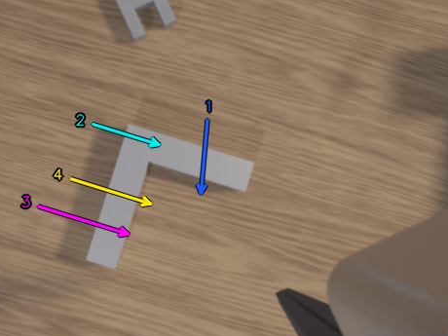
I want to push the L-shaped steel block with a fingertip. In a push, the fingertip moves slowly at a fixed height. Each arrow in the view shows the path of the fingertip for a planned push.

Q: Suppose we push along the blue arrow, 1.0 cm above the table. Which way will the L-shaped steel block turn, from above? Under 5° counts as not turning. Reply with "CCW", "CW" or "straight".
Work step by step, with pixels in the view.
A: The push goes from (207, 120) to (201, 193).
In the view, it goes mostly down.
The center of mass is at (155, 181).
The push's line passes right of the center of mass.
Pushing down, right of the center of mass, turns it clockwise.
Answer: CW
